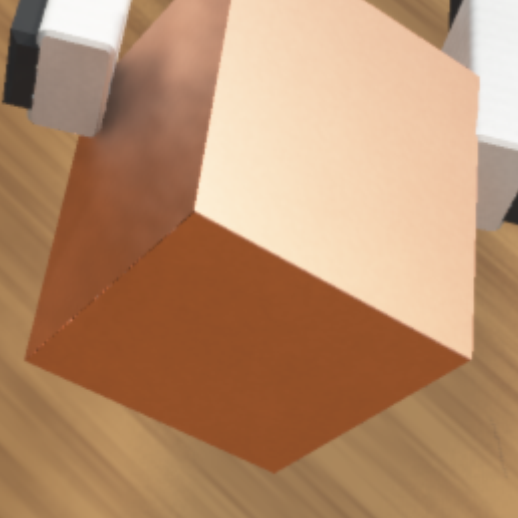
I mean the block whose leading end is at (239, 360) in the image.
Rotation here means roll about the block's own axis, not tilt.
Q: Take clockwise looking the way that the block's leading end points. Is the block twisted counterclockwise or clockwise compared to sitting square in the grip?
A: counterclockwise
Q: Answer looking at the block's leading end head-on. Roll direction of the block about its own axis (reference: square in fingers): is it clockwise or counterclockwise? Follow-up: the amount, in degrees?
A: clockwise, 23°
